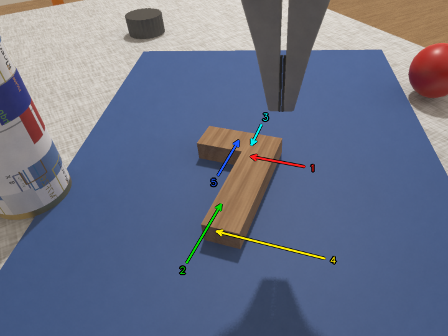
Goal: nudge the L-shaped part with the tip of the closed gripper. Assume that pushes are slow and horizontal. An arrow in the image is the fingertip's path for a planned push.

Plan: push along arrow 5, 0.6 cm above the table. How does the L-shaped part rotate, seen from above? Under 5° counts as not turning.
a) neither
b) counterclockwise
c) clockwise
c
